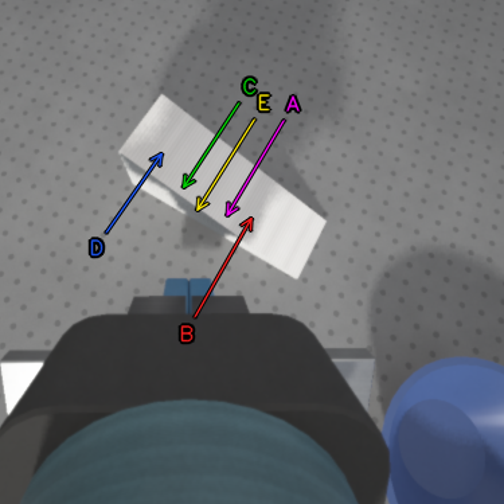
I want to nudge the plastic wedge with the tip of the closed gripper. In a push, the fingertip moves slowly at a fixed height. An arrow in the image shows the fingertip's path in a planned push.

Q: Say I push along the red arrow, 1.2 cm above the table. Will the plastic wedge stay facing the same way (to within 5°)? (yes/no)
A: no

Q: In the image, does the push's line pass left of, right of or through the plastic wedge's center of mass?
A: Right of it

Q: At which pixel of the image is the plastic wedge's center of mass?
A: (205, 181)

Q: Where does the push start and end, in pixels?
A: From (194, 317) to (251, 218)
